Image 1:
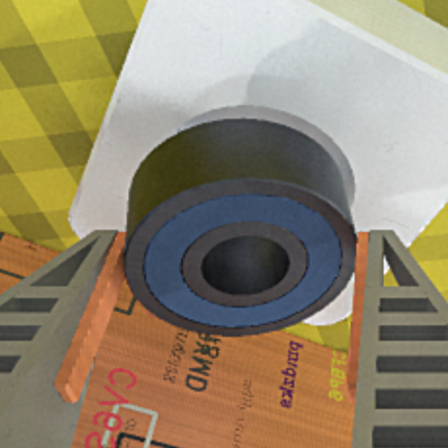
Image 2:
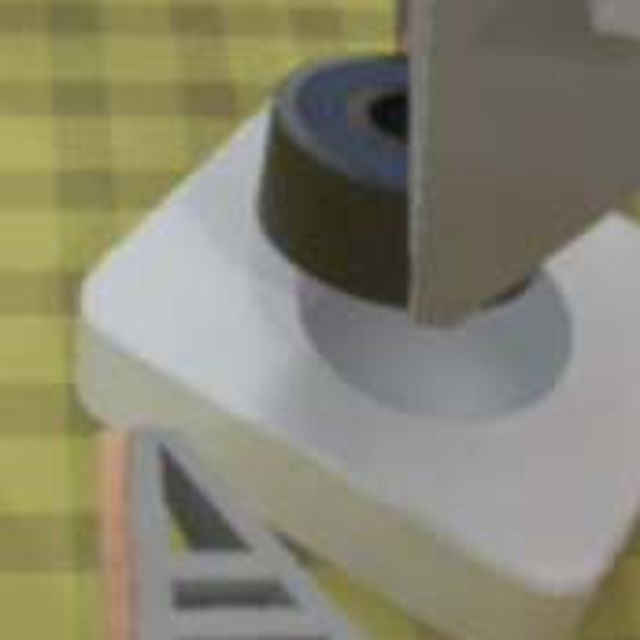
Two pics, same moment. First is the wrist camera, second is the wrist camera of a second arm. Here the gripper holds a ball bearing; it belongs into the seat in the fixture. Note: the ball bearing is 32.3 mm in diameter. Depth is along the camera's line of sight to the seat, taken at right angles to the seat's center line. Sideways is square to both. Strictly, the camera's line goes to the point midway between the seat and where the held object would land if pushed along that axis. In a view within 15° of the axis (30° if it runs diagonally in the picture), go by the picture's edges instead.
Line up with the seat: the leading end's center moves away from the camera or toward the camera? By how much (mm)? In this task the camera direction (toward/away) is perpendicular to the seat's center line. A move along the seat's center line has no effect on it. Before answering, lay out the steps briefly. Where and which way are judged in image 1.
Image 1: leading end at (240, 204), seat at (259, 184)
Image 2: leading end at (400, 226), seat at (437, 309)
Let g be the gap along the axis, d the offset away from image 1's camera, and s the offset to the right in image 1
s ≈ -2.2 mm
In image 1 it looks 3.6 mm out along the axis: 0.67 g + 0.74 d + 0.01 s = 3.6
In image 2 it looks -6.5 mm across the axis (right is positive): 1.0 d + 0.05 s = -6.5
Solving: g = 12.5 mm, d = -6.4 mm
Answer: away, 6.4 mm

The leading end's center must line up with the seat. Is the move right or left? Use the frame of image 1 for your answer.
right

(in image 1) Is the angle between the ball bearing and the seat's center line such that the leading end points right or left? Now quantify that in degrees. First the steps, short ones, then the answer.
Leading end at (240, 204)
10 mm back along its center line: (244, 250)
If it were straight, that would be at (228, 251)
The difference has a component of 15.3 px right
At about 7.11 px/mm, that's 15.3 / 7.11 = 2.2 mm
Its rear end leans asin(2.2 / 10) = 13° that way, so its leading end points left
Answer: left, 13 degrees
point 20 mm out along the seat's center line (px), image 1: (239, 270)
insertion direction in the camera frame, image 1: [0.00, -0.69, 0.73]
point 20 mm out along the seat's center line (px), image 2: (475, 182)
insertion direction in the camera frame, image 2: [-0.03, 0.63, 0.78]
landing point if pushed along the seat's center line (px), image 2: (380, 302)
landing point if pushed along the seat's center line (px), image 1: (253, 154)

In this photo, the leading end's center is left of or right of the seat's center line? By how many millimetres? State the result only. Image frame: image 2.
left, 6.5 mm

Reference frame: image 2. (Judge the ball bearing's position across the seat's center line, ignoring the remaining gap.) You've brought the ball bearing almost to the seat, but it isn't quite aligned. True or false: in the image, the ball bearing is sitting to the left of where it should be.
True
